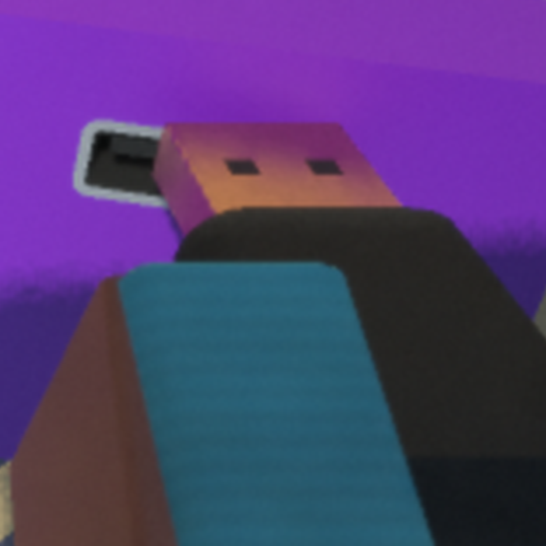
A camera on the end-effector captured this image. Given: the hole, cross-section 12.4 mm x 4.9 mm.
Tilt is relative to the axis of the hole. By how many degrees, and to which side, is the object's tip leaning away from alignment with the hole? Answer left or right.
15.7 degrees, left

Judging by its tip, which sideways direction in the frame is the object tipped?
Left

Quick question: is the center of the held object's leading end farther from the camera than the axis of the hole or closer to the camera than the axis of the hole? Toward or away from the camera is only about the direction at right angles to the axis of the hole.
Closer

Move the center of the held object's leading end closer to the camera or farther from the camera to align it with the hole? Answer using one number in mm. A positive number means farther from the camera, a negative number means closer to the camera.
3

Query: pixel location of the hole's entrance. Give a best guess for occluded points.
(178, 170)

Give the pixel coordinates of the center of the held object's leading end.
(244, 148)

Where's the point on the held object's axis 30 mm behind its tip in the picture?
(446, 462)

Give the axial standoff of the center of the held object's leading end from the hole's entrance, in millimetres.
2 mm

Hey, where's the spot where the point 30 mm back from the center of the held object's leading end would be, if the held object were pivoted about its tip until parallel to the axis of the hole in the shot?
(276, 448)

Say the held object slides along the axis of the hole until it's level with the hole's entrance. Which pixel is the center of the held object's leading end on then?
(242, 135)
